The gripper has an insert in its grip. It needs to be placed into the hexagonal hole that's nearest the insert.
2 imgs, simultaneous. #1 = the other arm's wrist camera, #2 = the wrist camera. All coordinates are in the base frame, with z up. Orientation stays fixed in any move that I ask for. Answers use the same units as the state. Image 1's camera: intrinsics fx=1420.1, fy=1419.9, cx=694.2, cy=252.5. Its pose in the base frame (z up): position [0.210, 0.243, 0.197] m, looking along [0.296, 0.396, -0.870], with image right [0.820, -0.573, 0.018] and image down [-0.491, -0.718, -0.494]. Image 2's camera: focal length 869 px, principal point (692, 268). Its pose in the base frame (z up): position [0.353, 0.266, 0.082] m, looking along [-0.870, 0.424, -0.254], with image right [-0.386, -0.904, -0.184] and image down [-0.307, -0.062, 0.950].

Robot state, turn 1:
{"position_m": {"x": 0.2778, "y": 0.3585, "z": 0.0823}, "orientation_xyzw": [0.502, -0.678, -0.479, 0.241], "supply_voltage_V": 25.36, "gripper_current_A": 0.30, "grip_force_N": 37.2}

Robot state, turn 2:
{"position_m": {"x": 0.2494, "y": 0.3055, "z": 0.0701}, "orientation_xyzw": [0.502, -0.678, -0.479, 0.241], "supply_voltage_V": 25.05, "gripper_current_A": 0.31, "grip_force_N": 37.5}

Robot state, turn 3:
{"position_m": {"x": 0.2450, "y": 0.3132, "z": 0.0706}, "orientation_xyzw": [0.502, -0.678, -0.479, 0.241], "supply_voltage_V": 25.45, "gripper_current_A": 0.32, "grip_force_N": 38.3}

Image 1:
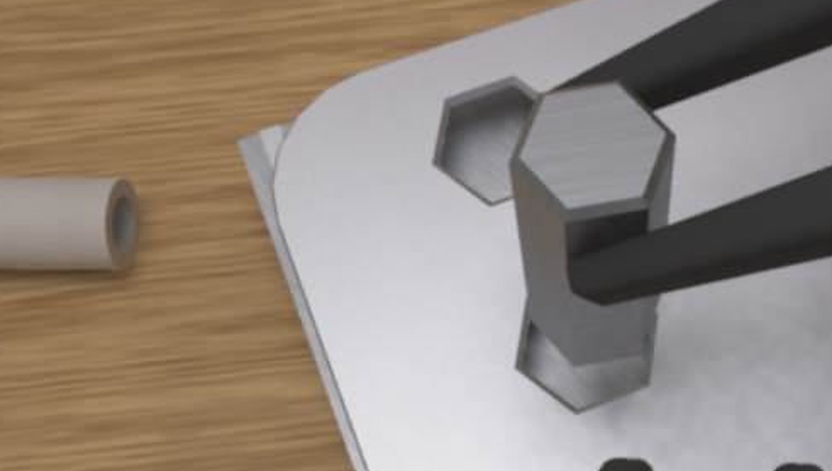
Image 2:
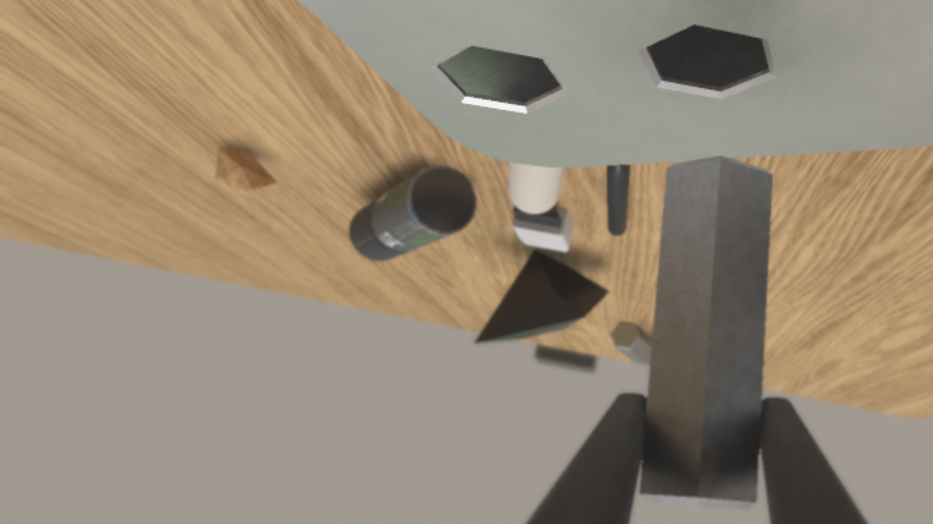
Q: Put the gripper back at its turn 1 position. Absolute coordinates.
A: {"x": 0.2778, "y": 0.3585, "z": 0.0823}

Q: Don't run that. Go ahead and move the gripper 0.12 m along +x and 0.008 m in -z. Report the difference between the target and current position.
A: {"x": 0.1200, "y": 0.0000, "z": -0.0080}

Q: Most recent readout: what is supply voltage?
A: 25.45 V

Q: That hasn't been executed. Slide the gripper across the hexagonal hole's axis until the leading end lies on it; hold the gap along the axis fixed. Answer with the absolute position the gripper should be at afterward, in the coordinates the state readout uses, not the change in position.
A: {"x": 0.2452, "y": 0.3151, "z": 0.0709}
